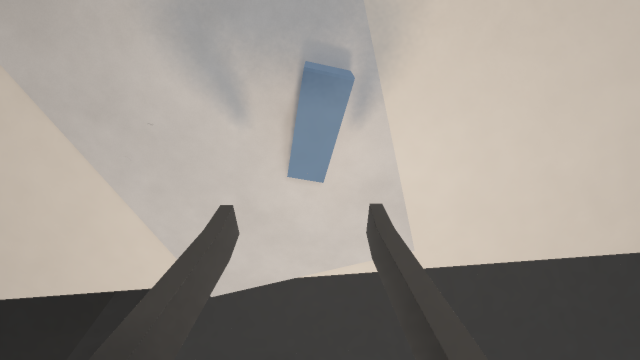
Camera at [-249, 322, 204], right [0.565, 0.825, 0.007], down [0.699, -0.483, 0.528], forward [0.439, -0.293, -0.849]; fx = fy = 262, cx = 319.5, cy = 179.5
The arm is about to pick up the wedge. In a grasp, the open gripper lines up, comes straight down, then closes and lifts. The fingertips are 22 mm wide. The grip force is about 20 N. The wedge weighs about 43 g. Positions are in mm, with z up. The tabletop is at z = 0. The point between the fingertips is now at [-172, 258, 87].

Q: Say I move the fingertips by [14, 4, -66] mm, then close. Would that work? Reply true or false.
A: false
